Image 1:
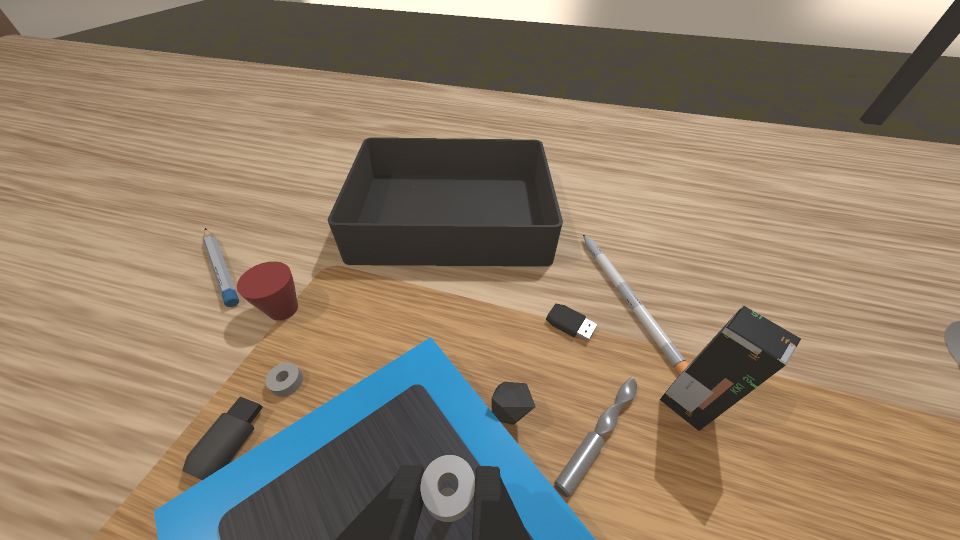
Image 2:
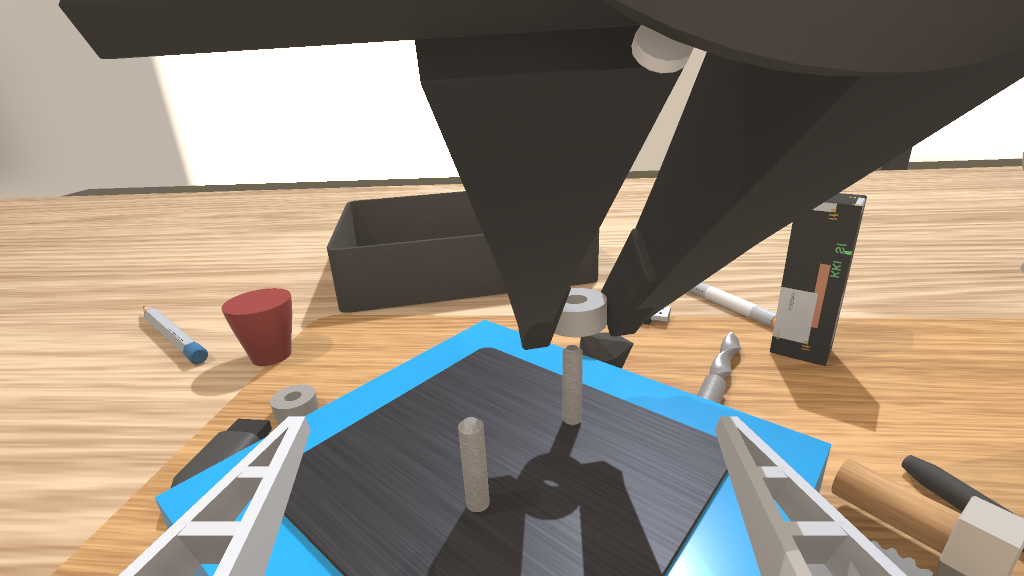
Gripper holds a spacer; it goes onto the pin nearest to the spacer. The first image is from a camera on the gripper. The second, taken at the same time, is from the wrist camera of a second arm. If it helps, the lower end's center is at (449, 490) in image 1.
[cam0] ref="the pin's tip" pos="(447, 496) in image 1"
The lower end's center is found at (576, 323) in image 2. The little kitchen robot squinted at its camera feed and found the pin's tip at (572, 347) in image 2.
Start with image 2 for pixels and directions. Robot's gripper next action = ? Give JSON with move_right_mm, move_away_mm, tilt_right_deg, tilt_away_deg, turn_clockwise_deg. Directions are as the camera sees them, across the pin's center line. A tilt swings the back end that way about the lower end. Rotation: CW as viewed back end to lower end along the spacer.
{"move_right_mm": -1.1, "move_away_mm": -0.5, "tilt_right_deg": 2, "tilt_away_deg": -2, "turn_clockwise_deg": 0}
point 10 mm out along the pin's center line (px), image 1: (445, 489)
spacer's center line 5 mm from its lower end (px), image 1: (448, 486)
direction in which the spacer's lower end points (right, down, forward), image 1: [0.01, 0.71, 0.70]
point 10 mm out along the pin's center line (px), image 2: (572, 318)
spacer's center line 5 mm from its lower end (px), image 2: (575, 308)
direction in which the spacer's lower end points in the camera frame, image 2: [0.07, 0.93, 0.36]
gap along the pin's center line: 8 mm
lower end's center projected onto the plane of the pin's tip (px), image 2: (576, 346)
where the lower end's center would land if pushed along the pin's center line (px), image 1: (450, 495)
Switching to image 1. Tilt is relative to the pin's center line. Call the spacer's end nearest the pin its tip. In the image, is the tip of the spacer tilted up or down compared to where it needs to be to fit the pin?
down
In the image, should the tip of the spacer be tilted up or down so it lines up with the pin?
up
